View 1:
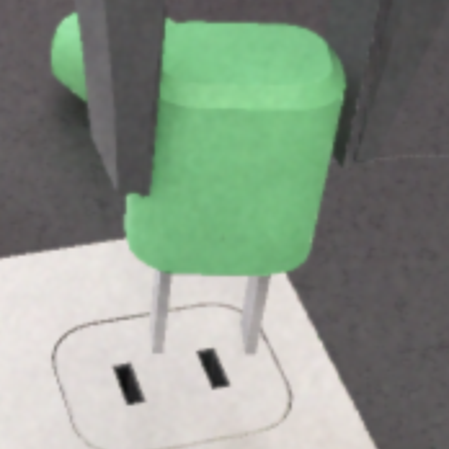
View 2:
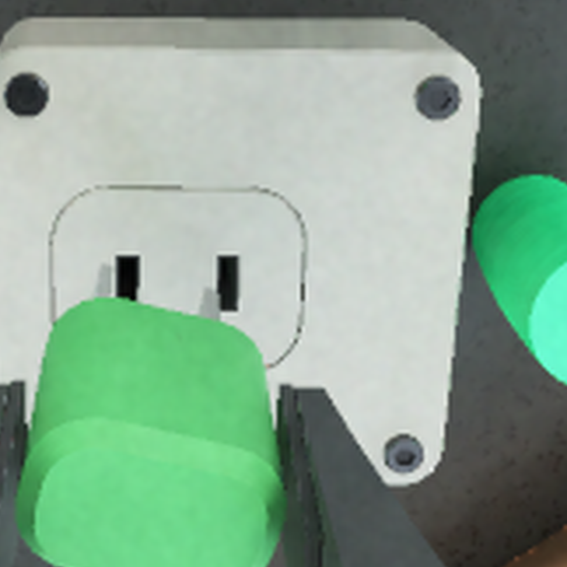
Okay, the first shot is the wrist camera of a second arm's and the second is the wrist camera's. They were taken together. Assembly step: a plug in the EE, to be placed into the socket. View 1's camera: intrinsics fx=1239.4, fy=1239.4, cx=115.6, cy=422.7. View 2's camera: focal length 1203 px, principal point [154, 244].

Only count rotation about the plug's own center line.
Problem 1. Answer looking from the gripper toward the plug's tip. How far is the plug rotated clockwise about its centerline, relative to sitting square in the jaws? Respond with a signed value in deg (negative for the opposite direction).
+13.6
